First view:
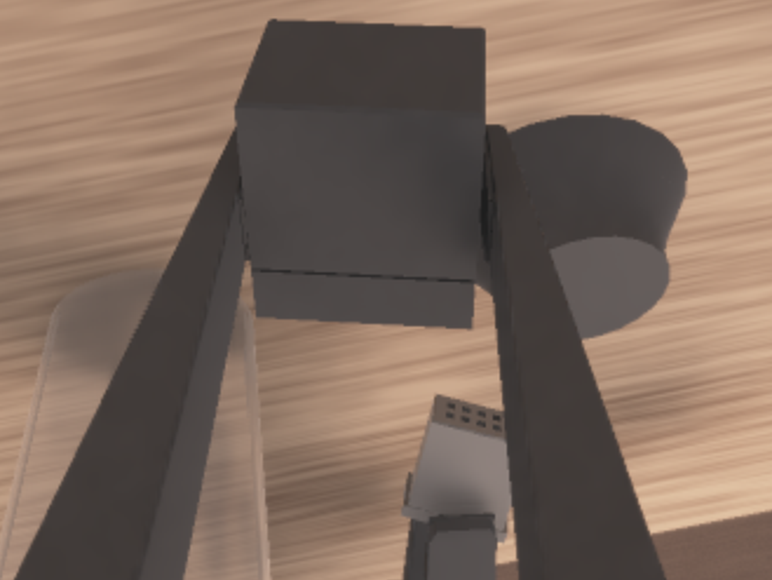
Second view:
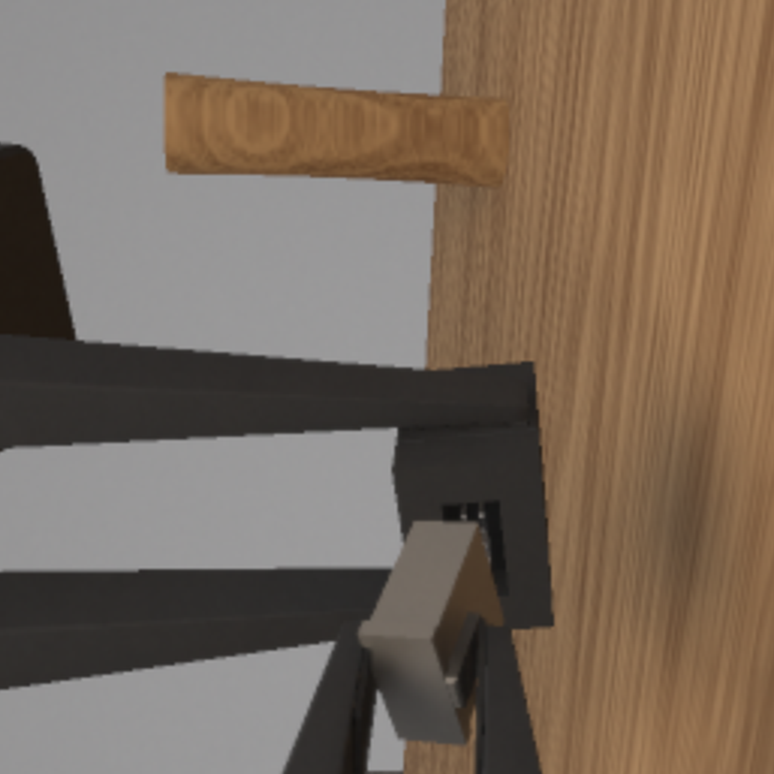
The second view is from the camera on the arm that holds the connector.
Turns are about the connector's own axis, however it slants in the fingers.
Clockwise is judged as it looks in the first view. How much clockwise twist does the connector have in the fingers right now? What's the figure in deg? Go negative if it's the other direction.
14
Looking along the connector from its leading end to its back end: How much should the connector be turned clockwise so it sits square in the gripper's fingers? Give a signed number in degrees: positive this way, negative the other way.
-14
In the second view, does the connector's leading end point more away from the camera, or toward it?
Away
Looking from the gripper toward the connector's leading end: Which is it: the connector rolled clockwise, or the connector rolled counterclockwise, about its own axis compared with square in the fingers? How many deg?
14 degrees counterclockwise
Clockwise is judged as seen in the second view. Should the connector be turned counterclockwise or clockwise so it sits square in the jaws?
Clockwise
